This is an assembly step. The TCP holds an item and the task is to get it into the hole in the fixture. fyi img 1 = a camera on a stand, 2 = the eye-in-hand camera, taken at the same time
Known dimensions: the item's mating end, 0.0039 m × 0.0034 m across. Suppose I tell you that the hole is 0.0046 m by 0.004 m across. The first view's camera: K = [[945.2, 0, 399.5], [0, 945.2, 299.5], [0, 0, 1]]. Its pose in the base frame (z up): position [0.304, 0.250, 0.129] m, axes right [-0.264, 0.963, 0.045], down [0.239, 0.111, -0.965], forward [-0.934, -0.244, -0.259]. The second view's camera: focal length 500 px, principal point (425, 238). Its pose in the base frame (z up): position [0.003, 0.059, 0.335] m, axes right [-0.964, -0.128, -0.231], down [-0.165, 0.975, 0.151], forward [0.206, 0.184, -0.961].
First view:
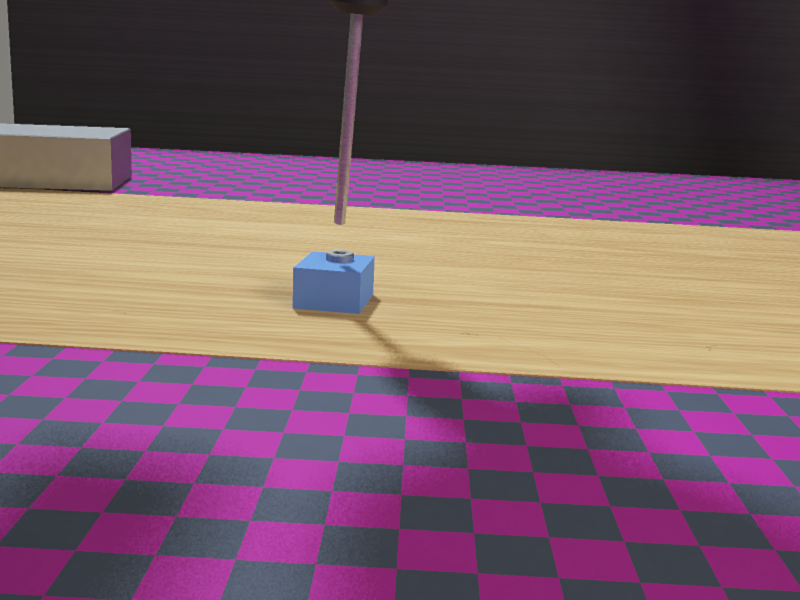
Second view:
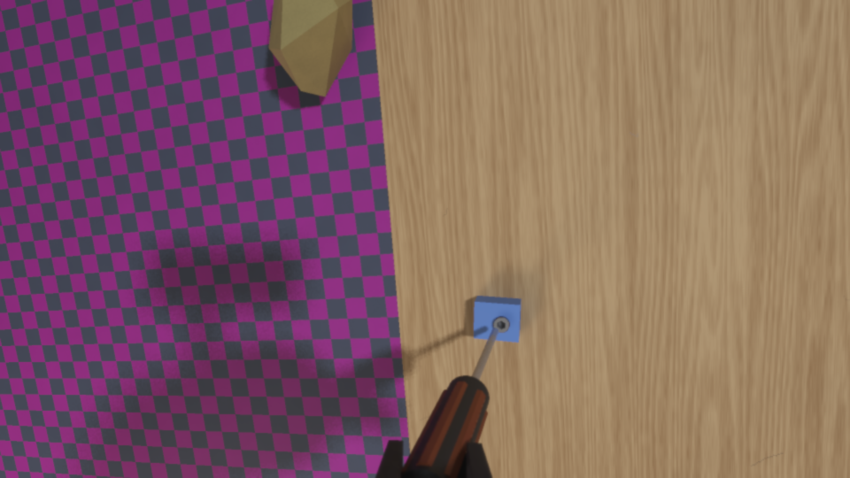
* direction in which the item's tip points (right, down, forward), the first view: [-0.10, 0.94, 0.33]
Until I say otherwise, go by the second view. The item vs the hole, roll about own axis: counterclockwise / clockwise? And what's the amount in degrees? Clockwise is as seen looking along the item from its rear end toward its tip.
Unclear from this view: probably between 17° clockwise and 16° counterclockwise. A closer look or another angle would help.
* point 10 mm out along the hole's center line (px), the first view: (340, 222)
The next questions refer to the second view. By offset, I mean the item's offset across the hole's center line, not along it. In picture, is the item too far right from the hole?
No
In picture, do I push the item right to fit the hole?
Yes
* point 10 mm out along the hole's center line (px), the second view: (499, 331)
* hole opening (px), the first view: (340, 252)
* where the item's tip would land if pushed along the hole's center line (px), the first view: (338, 253)
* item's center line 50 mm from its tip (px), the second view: (477, 373)
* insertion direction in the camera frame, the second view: [0.23, -0.15, 0.96]
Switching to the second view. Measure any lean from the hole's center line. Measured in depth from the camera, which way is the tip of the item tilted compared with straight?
Toward the camera
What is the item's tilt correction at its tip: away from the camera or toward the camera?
The tip needs 5° away from the camera.
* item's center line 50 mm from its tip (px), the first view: (352, 67)
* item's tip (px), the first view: (339, 223)
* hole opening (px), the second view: (501, 325)
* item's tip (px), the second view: (495, 330)
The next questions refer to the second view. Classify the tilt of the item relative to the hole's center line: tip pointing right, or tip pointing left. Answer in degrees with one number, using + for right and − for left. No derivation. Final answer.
3
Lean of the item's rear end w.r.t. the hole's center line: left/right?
left
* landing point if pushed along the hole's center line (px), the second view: (497, 324)
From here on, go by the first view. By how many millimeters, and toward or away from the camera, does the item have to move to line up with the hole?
2.2 mm away from the camera.
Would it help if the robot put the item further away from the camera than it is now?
Yes
